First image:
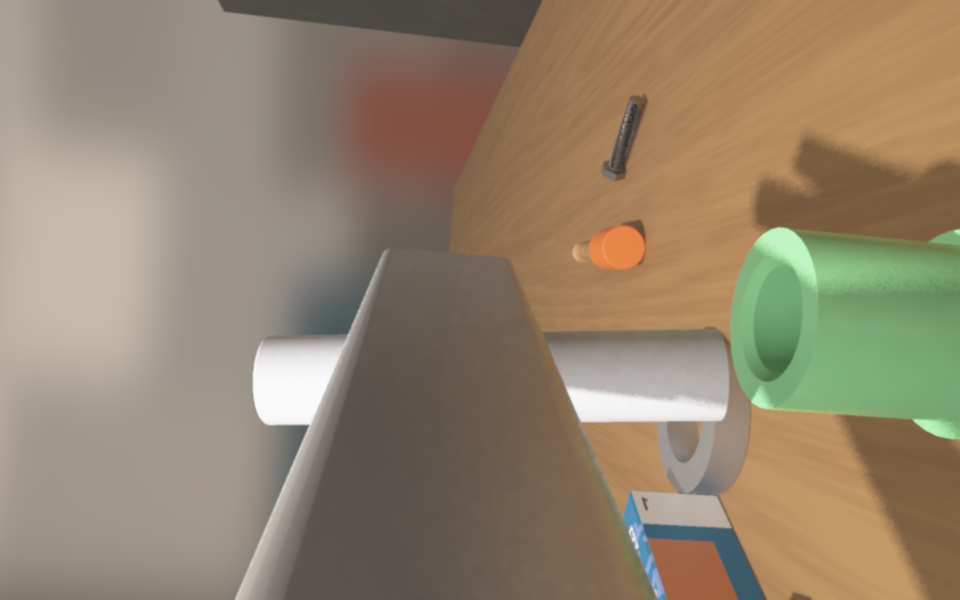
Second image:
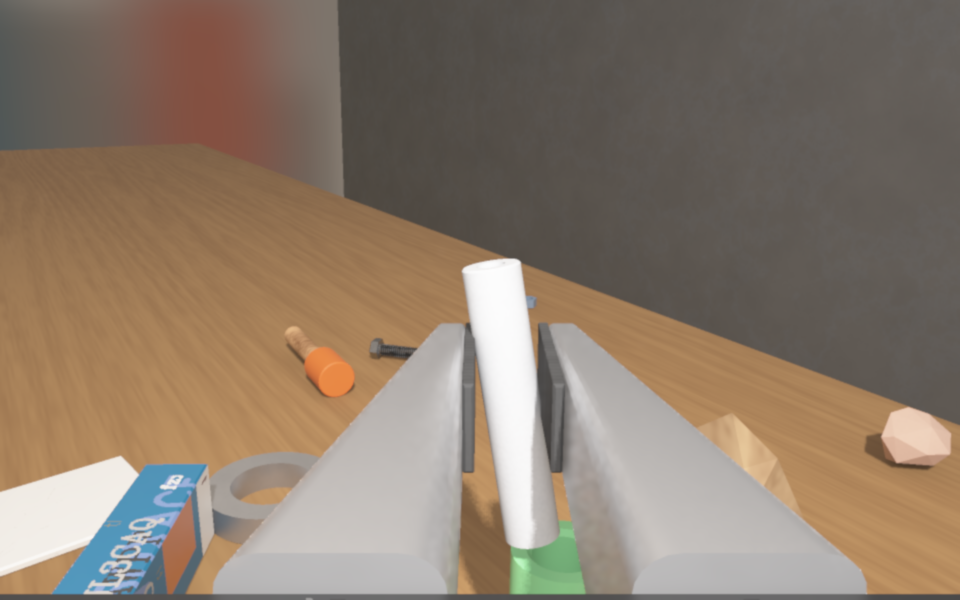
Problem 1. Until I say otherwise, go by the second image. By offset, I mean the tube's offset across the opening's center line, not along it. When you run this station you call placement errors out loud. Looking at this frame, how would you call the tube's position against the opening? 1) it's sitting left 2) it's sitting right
1
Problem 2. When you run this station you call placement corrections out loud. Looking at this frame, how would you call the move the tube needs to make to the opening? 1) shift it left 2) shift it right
2
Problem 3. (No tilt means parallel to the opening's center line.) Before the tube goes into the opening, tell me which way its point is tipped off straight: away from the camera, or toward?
Toward
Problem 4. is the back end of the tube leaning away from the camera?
yes
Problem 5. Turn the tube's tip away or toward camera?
away
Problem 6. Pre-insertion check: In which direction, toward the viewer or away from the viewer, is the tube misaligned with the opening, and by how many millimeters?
Toward the viewer, 3.7 mm
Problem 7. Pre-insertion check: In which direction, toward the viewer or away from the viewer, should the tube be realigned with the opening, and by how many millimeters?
Away from the viewer, 3.7 mm
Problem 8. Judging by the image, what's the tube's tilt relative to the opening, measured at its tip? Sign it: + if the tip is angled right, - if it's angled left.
10°
